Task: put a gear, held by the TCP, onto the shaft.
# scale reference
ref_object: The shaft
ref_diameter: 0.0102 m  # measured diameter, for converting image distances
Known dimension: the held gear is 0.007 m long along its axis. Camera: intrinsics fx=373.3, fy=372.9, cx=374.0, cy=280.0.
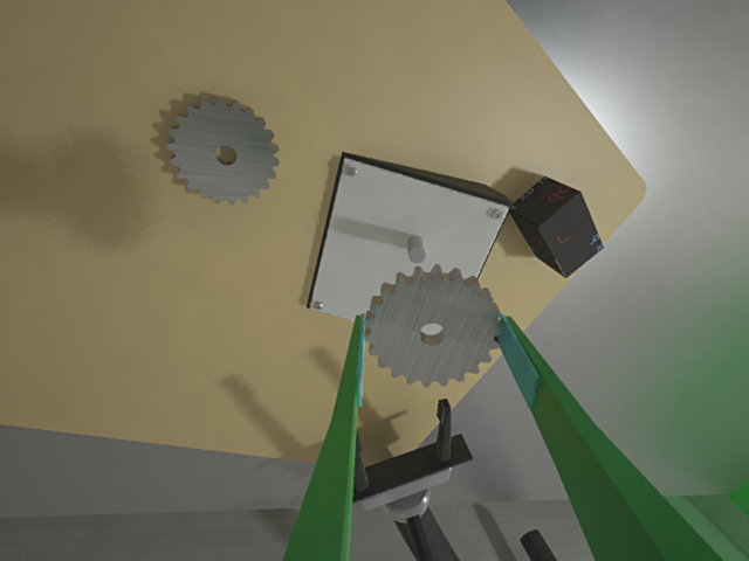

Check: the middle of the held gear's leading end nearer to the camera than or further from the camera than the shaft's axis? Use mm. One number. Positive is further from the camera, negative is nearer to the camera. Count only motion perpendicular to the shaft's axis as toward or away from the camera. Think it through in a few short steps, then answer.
Leading end at [431, 324], shaft at [417, 255]
Gap along the axis ≈ 72.9 mm
Pushed straight on, it lands at [421, 256]
Its miss has a component of 1.2 px further from the camera
Scale that way ≈ 1.56 px/mm
Offset = 1.2 / 1.56 = 0.8 mm
Answer: 0.8
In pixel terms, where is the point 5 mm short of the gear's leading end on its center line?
[431, 331]
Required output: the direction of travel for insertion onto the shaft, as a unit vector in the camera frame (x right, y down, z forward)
[0.06, -0.45, 0.89]
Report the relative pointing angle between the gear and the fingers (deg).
3
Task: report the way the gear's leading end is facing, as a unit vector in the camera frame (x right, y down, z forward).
[0.07, -0.44, 0.89]
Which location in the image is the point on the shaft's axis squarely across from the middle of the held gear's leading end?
[425, 323]
